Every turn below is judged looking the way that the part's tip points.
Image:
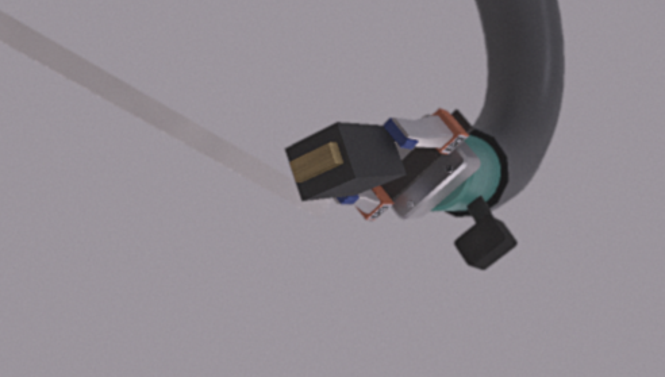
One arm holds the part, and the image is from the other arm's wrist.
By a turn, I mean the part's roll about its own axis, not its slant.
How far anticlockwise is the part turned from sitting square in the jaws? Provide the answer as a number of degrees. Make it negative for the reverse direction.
21

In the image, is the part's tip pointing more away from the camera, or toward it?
toward
